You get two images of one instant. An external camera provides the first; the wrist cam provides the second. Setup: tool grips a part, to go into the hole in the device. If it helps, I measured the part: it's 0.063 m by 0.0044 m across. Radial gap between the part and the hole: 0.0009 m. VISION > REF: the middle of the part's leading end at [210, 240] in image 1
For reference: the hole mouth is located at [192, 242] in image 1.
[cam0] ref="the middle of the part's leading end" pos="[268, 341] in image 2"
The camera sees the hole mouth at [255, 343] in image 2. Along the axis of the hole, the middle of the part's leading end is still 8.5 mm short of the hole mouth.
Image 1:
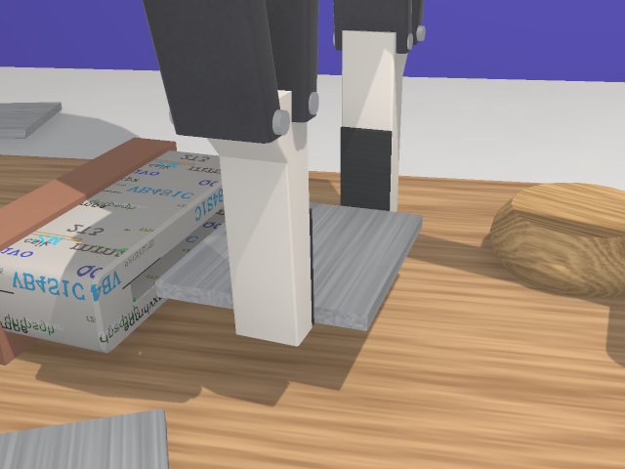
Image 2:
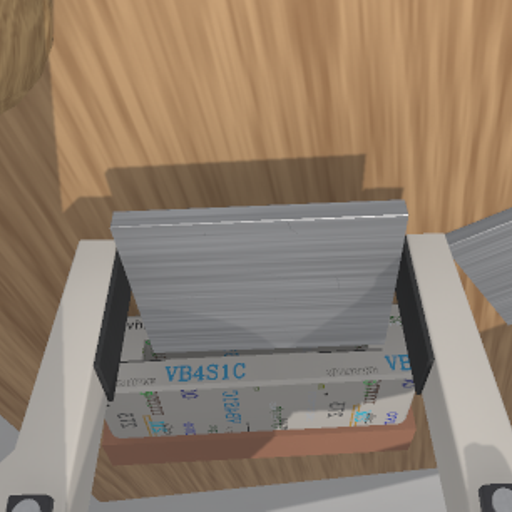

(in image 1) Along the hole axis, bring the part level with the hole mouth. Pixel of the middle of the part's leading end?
[185, 236]

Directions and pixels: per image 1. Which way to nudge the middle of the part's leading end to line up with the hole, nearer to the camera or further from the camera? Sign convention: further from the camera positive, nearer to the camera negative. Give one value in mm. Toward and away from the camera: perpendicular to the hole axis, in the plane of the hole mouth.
+5.1

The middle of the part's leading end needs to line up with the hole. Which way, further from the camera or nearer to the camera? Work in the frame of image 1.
further

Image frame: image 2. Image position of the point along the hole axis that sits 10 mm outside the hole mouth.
[254, 326]

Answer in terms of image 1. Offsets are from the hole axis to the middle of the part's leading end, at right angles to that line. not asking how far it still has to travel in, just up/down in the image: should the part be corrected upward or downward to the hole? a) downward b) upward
a

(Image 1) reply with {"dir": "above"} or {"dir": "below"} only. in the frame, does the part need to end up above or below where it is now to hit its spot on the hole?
{"dir": "below"}

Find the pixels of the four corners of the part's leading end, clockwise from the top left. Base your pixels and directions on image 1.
[154, 281], [253, 196], [254, 208], [156, 296]

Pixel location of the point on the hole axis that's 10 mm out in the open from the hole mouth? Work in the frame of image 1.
[222, 247]

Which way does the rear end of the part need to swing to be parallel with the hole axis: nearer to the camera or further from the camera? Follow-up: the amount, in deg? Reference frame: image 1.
1 degree nearer

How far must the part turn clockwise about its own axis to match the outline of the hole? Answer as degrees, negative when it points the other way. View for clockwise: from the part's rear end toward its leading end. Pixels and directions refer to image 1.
-1

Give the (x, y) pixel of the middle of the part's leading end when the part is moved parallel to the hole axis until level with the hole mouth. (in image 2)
[269, 356]

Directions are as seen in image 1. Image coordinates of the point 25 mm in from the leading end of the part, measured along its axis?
[290, 250]

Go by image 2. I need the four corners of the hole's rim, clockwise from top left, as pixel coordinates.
[144, 339], [365, 328], [368, 348], [142, 359]

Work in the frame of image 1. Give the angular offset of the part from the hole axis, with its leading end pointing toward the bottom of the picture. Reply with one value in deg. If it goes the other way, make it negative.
+1

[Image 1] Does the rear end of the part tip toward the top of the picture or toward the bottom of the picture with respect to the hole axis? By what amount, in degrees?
1 degree up

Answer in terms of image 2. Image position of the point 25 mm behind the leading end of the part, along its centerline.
[264, 292]
